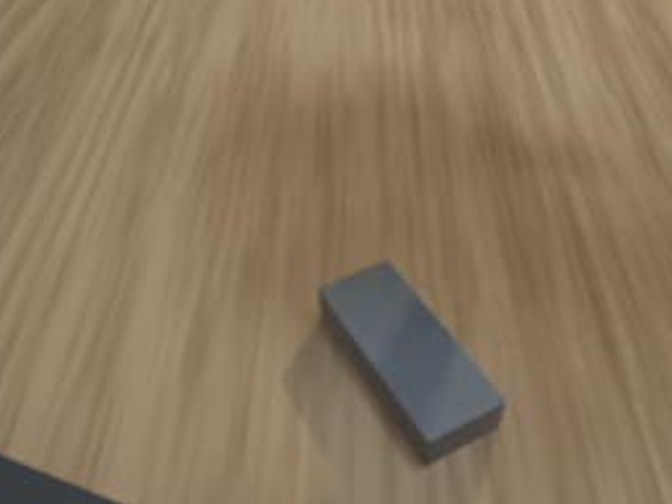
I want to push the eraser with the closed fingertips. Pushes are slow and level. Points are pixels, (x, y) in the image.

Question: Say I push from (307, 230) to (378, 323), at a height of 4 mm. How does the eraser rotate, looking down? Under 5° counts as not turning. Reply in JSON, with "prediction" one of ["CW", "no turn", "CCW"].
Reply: {"prediction": "no turn"}
